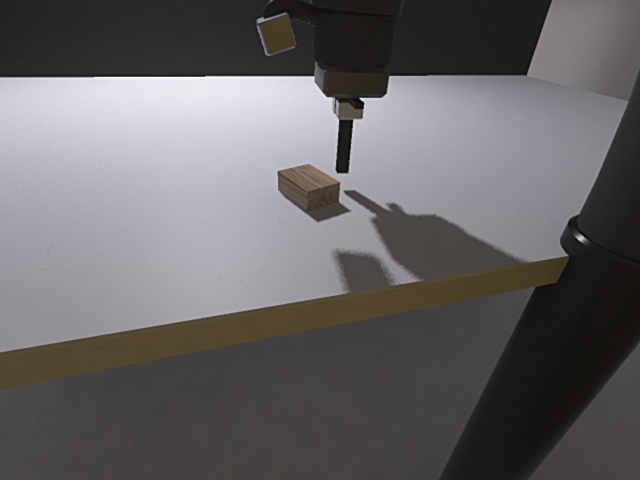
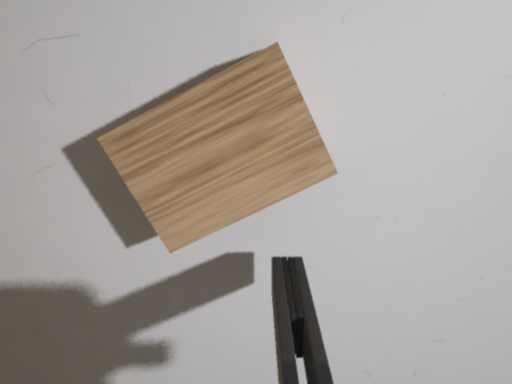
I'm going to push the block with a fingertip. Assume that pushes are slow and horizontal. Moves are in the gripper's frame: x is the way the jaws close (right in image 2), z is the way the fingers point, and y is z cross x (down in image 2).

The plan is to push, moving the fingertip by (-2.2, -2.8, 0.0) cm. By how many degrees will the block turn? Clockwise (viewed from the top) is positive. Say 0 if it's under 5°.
21

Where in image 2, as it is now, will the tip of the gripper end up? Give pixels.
(215, 189)

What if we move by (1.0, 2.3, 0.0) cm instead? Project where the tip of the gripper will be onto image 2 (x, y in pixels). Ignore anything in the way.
(316, 335)

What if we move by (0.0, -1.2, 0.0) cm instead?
(287, 239)
